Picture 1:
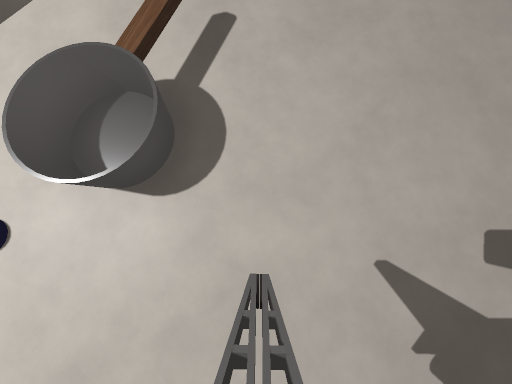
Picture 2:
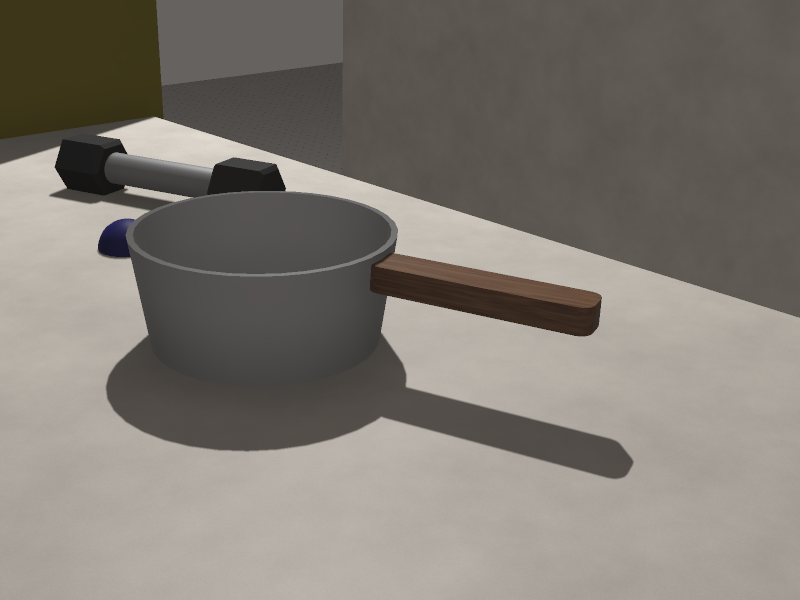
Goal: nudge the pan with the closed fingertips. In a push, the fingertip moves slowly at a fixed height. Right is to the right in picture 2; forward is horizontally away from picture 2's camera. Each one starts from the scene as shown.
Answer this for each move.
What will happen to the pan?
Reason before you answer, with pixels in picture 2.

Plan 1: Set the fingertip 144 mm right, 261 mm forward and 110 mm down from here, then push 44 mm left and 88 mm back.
Center of mass: (276, 298)
Path: (294, 248) to (200, 299)
Looking along the push, its line passes 49 mm right of the center of mass.
Pushing on the right turns it counterclockwise.
Answer: It slides, and turns counterclockwise by about 35° (seen from above).

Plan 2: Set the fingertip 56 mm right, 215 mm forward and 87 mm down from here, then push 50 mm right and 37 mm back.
Center of mass: (276, 298)
Path: (136, 233) to (211, 257)
Looking along the push, its line passes 3 mm right of the center of mass.
That leaves almost no lever to turn it.
Answer: It slides along with almost no turn.

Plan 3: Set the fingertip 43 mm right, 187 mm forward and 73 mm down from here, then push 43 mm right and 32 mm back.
Center of mass: (276, 298)
Path: (98, 224) to (164, 245)
Looking along the push, its line passes 34 mm right of the center of mass.
Pushing on the right turns it counterclockwise.
Answer: It slides, and turns counterclockwise by about 10° (seen from above).

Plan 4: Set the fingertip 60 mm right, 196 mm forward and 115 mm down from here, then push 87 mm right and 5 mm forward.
Center of mass: (276, 298)
Path: (137, 289) to (288, 290)
Looking along the push, its line passes 48 mm left of the center of mass.
Pushing on the left turns it clockwise.
Answer: It slides, and turns clockwise by about 30° (seen from above).

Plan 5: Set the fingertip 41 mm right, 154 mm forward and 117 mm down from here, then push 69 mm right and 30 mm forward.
Center of mass: (276, 298)
Path: (85, 320) to (222, 302)
Looking along the push, its line passes 42 mm left of the center of mass.
Pushing on the left turns it clockwise.
Answer: It slides, and turns clockwise by about 15° (seen from above).

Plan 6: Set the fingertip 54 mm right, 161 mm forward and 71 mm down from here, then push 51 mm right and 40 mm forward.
Center of mass: (276, 298)
Path: (106, 237) to (215, 216)
Looking along the push, its line passes 62 mm left of the center of mass.
Pushing on the left turns it clockwise.
Answer: It slides, and turns clockwise by about 25° (seen from above).
